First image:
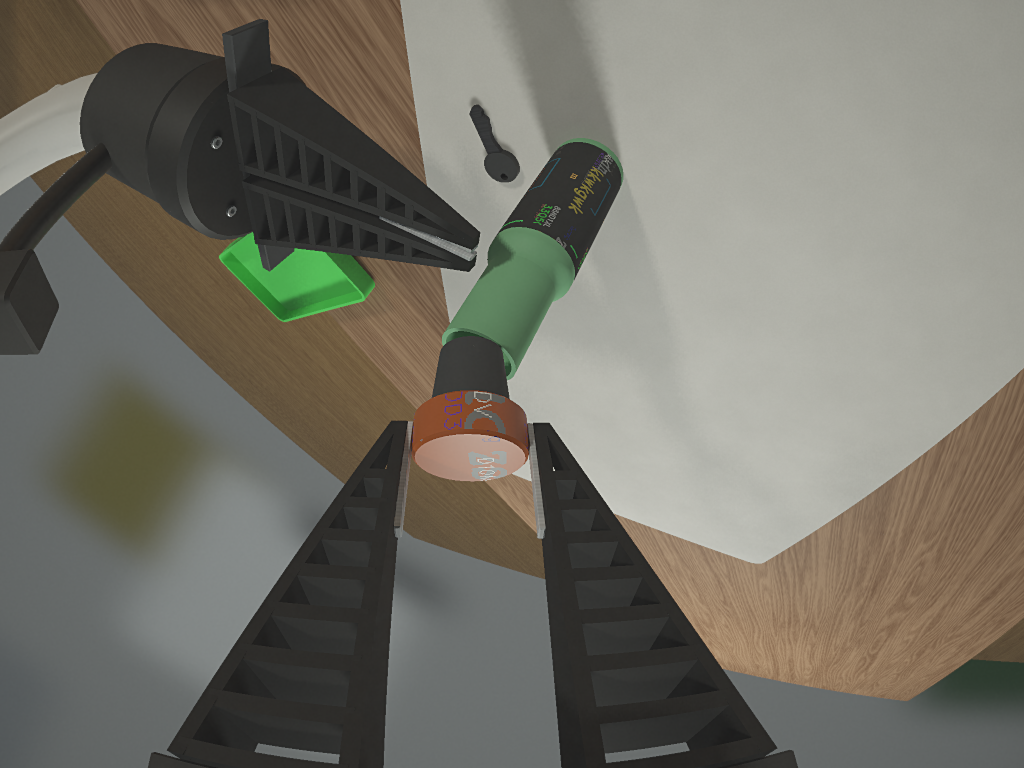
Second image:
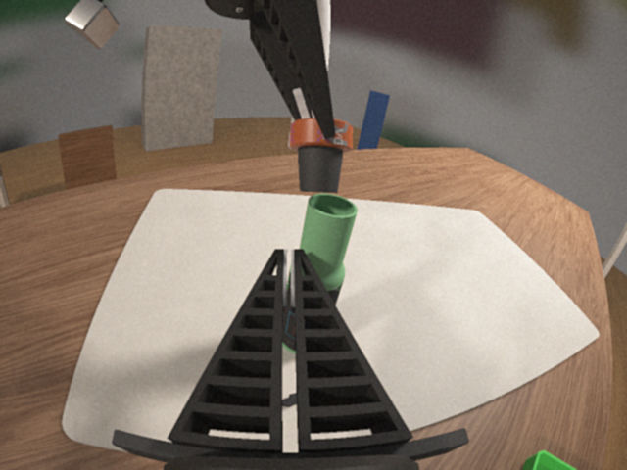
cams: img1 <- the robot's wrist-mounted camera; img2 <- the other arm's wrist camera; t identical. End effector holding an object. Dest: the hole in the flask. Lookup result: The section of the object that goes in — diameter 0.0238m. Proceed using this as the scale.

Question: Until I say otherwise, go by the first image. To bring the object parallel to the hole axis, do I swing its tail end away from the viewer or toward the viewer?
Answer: Away
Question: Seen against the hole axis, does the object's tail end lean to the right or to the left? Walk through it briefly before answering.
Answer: Leading end at [471, 355]
30 mm back along its center line: [470, 440]
If it were straight, that would be at [426, 433]
The difference has a component of 40.8 px to the right
At about 3.44 px/mm, that's 40.8 / 3.44 = 11.9 mm
Its tail end leans asin(11.9 / 30) = 23° that way, so its leading end points to the left
So: Right
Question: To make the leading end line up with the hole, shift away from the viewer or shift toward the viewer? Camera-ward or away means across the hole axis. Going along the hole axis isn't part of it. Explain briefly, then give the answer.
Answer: The first image: leading end at [471, 355], hole at [478, 355]
The second image: leading end at [318, 192], hole at [333, 204]
Let g be the gap along the axis, d the offset away from the first image's camera, and s the offset to the right in the first image
s ≈ -1.9 mm
In the first image it looks 1.0 mm out along the axis: 0.87 g + 0.49 d = 1.0
In the second image it looks -8.9 mm across the axis (right is positive): 1.0 d - 0.01 s = -8.9
Solving: g = 6.2 mm, d = -8.9 mm
So: Away
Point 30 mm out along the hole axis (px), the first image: [436, 428]
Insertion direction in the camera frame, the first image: [0.40, -0.78, 0.48]
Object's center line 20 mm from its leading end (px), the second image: [320, 154]
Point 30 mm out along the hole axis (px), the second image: [344, 152]
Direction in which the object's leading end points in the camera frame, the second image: [-0.04, 0.99, 0.11]
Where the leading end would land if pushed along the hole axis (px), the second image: [316, 202]
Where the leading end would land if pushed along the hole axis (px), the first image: [479, 341]
